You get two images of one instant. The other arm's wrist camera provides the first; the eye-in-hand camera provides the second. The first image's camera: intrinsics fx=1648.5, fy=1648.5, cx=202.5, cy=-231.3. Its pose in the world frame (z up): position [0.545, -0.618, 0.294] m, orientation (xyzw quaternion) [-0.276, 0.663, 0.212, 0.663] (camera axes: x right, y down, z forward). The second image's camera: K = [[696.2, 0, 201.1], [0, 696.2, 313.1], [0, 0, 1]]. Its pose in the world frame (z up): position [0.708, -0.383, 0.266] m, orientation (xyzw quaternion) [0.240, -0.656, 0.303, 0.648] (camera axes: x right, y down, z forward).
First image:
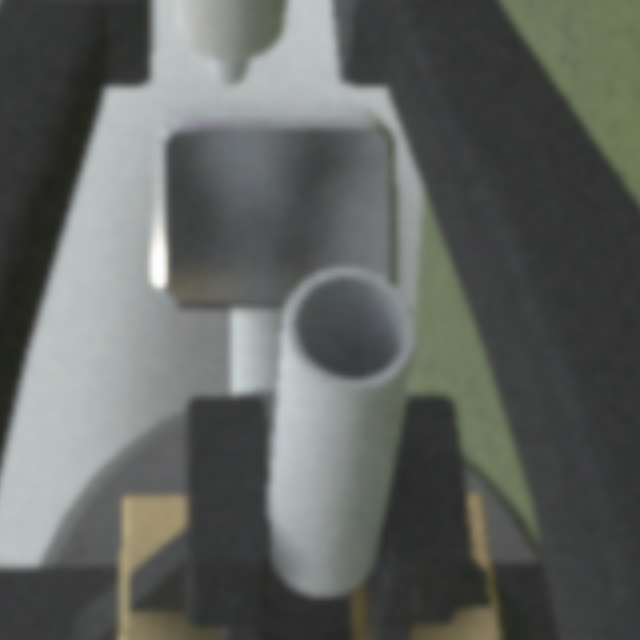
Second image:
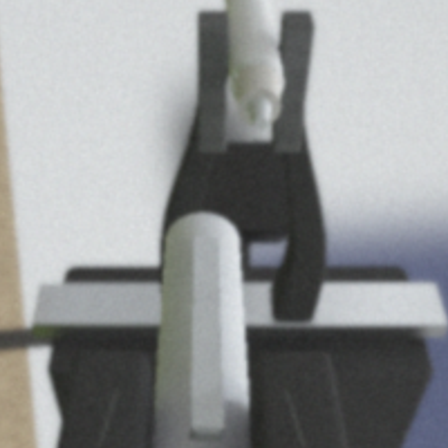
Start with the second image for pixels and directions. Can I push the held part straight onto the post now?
No. Tilt the held part's rear end 3° away from the camera, pivoting on its leading end. Move the held part 12.3 mm right and 4.0 mm toward the camera. Then push it straight on.

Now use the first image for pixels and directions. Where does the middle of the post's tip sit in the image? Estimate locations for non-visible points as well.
[229, 71]

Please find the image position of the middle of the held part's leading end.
[350, 326]

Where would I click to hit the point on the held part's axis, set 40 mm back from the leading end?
[326, 505]

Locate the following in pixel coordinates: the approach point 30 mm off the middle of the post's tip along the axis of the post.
[224, 271]

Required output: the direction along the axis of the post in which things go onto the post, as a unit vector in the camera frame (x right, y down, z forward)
[0.01, -0.76, -0.65]

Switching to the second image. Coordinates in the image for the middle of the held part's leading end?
[202, 242]

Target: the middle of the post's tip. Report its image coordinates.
[261, 124]

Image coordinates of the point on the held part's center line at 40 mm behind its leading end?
[201, 422]

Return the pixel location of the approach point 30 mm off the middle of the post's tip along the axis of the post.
[271, 213]

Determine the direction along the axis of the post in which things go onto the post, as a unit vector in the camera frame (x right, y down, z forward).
[0.00, -0.71, 0.71]

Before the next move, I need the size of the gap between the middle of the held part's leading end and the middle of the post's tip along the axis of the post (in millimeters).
31.7 mm

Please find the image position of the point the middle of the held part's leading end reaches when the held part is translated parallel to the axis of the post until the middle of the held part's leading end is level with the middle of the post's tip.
[202, 145]

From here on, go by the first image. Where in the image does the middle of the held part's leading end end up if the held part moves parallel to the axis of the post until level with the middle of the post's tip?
[375, 118]
